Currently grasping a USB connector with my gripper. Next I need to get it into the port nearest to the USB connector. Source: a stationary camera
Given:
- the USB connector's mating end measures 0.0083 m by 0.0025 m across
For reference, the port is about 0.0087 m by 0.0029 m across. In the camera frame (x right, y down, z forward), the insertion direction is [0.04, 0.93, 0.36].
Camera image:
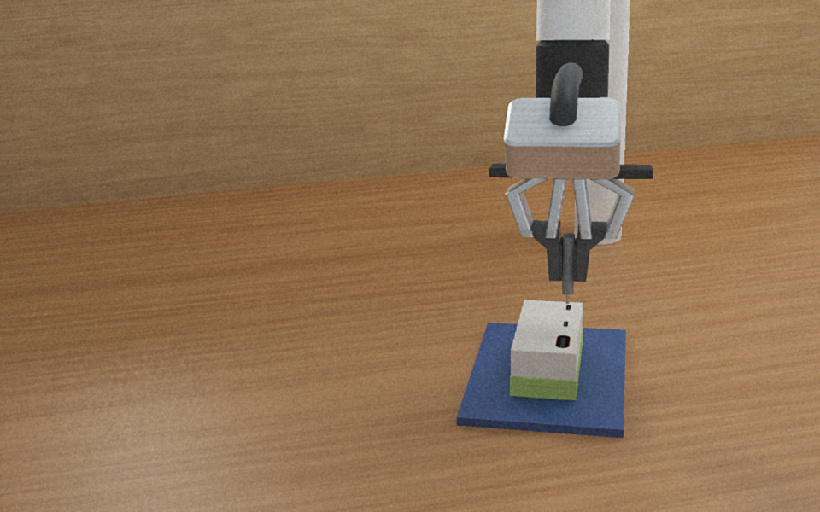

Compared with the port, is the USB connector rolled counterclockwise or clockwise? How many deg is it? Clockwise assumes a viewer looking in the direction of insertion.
Unclear from this view: somewhere between 15.0° clockwise and 21.0° counterclockwise. I'd look again from closer, or from another side.

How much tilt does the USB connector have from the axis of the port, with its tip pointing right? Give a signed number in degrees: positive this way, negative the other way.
0.0

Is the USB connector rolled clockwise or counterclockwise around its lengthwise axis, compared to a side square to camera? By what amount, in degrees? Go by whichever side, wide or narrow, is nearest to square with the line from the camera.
Can't tell exactly from this view: probably between 27.0° clockwise and 9.0° counterclockwise. A closer look or another angle would help.

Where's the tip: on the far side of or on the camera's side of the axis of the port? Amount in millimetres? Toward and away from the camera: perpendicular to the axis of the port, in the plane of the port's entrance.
camera's side, 0.8 mm

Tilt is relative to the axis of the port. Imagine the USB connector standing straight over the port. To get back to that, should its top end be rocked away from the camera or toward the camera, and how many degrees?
Toward the camera, 7.1 degrees.

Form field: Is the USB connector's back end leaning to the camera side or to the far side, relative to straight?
The back end leans 7.1° to the far side.
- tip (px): (567, 302)
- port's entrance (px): (565, 323)
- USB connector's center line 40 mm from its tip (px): (568, 242)
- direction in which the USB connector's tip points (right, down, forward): [0.02, 0.97, 0.24]
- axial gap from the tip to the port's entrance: 15.8 mm
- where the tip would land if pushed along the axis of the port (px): (567, 324)
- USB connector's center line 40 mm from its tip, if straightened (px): (568, 244)
